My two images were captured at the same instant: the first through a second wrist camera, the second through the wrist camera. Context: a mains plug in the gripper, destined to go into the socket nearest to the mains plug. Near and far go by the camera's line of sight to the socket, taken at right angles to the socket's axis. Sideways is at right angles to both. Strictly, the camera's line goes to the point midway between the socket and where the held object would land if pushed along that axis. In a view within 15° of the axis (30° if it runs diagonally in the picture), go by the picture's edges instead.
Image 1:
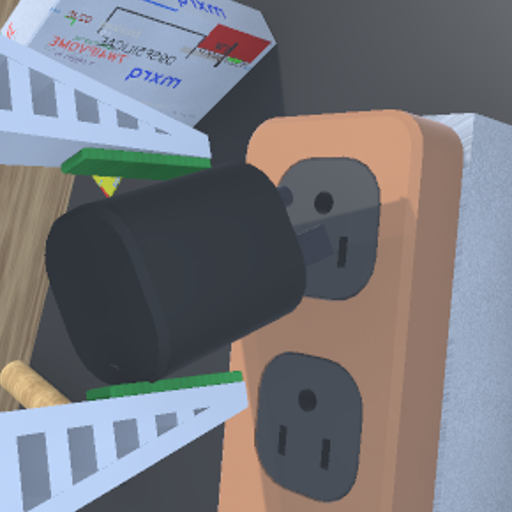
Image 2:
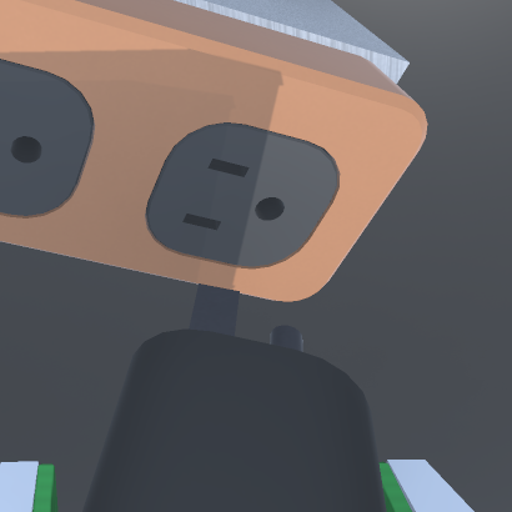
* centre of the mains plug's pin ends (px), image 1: (295, 223)
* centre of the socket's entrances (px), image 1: (321, 228)
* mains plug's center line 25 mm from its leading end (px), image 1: (211, 256)
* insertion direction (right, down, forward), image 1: [0.73, 0.04, 0.68]
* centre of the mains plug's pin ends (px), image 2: (247, 326)
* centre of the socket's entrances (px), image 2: (240, 202)
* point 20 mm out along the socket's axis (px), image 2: (269, 281)
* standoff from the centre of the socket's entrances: 21.1 mm
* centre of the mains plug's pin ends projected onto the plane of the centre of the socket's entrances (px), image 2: (222, 238)
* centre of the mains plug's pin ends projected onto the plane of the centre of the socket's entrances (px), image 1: (354, 229)
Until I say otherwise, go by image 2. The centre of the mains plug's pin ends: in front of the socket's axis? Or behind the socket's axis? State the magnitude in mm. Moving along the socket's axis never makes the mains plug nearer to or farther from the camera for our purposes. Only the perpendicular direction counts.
7.4 mm behind
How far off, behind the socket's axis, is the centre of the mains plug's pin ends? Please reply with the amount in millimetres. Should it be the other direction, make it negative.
7.4
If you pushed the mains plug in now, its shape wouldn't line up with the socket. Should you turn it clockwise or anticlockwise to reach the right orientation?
Turn it clockwise.
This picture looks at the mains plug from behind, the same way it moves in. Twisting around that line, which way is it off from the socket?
Counterclockwise.
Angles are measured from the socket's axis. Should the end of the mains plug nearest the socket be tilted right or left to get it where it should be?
left
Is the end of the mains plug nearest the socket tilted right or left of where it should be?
right
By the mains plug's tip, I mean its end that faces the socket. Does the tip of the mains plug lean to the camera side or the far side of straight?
It leans to the far side, by 11°.
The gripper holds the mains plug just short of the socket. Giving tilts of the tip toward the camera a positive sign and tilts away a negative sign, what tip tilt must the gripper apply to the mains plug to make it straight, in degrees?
+11°
